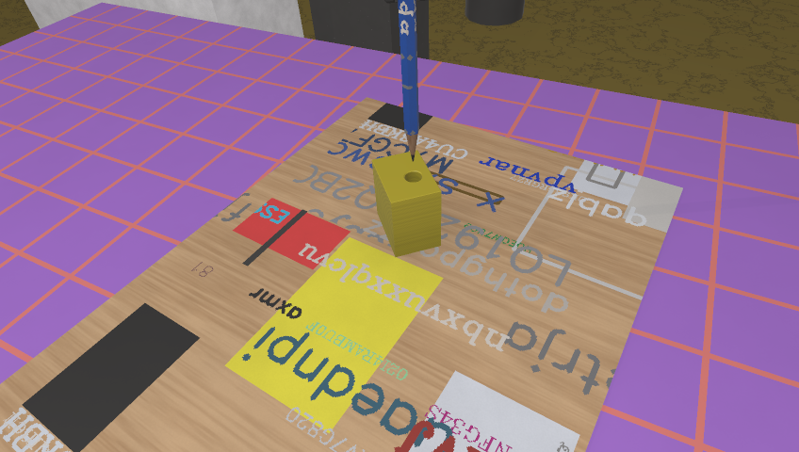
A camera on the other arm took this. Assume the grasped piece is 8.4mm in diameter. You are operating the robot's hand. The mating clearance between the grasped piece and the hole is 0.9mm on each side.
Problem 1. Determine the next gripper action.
It's lined up and straight, so guide it straight in.
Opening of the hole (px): (413, 176)
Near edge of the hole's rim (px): (413, 181)
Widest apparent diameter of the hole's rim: 17 px
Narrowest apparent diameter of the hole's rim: 11 px
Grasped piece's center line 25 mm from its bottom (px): (411, 123)
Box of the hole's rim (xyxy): [404, 170, 422, 181]
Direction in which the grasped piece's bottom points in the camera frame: [0.05, 0.72, 0.69]
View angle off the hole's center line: 52°
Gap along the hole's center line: 11.1 mm
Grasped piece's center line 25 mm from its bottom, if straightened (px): (411, 123)
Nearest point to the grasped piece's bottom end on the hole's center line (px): (412, 160)
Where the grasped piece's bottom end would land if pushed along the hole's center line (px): (413, 176)
